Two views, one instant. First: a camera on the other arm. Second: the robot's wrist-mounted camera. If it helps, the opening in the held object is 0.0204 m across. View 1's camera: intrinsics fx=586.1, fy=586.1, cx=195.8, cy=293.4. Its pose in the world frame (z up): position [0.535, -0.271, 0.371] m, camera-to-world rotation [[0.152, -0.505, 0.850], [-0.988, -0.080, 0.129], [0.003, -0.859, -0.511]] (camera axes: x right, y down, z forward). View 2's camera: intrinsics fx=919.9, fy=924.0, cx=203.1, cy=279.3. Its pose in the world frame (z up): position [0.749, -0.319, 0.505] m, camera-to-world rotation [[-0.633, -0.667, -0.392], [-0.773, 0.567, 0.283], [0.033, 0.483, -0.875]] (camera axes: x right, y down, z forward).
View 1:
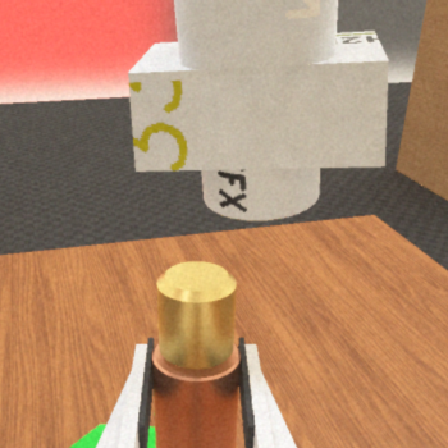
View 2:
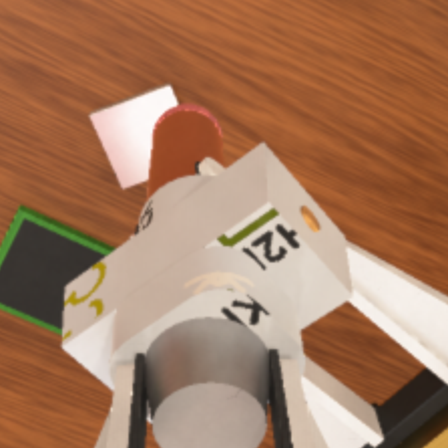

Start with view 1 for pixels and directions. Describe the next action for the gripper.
Tilt the held object's tail end 5 deg right and 5 deg to the far side, pivoting on its leading end. Shift the held object 15 mm left and 11 mm to the near side. Then guide it straight on.
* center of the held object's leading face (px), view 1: (260, 194)
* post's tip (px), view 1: (196, 275)
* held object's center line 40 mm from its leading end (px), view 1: (257, 22)
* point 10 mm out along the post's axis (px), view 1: (196, 239)
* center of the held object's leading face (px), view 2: (201, 230)
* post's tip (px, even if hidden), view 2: (186, 266)
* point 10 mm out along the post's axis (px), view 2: (186, 284)
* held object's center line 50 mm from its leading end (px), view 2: (207, 375)
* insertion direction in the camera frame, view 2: [-0.02, -0.47, 0.88]
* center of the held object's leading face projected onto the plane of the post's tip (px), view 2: (200, 199)
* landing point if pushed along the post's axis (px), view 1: (256, 259)
